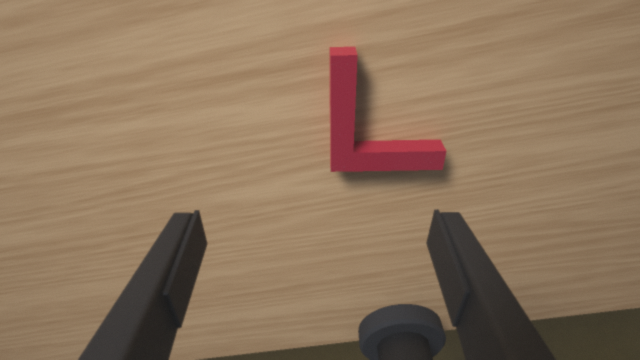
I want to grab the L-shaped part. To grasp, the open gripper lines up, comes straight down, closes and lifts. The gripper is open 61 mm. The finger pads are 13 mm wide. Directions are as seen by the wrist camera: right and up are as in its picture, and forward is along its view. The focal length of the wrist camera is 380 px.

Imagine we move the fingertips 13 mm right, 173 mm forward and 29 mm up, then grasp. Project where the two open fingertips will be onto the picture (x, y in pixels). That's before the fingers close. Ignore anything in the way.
[294, 158] and [378, 157]

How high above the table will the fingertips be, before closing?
3 mm

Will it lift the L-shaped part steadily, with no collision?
No

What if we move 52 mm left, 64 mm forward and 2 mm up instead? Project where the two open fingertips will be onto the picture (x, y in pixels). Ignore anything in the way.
[129, 205] and [269, 205]
